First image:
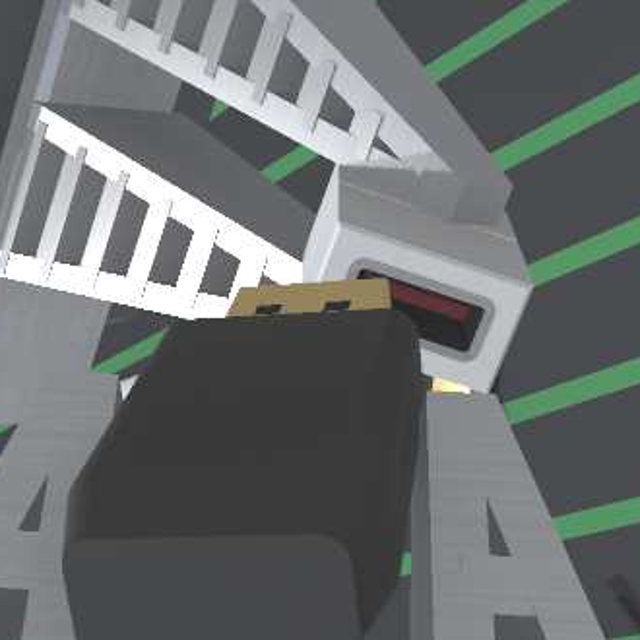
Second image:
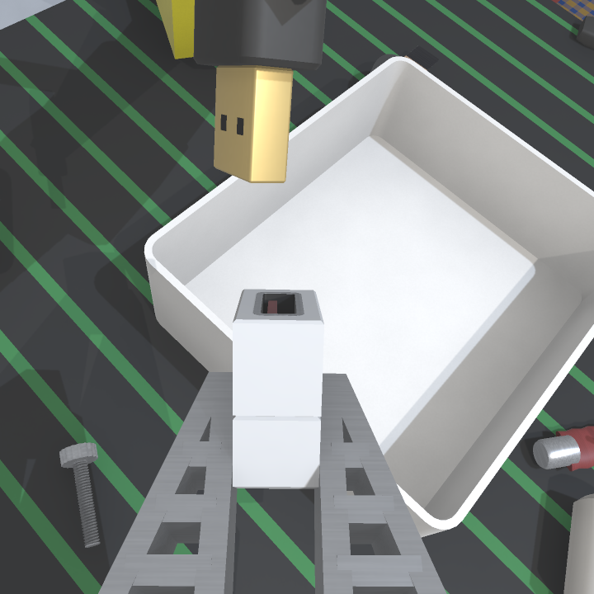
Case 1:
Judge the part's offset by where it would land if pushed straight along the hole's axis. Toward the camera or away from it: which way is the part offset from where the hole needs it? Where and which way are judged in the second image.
Toward
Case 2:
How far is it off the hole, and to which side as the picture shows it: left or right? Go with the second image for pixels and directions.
4.2 mm to the left
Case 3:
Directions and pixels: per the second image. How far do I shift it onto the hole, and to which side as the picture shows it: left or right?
4.2 mm to the right
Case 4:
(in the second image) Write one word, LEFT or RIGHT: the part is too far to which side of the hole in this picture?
LEFT
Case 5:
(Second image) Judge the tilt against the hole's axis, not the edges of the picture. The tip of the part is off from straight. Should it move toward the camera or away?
toward
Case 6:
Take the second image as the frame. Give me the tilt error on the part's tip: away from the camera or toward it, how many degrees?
Away from the camera, 6°
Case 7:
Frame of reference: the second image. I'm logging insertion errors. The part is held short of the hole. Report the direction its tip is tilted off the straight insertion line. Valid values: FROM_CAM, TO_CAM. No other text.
FROM_CAM
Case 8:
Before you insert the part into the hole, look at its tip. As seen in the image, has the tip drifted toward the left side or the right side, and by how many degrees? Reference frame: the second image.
The left side, 3 degrees
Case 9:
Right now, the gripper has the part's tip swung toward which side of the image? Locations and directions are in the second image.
Left
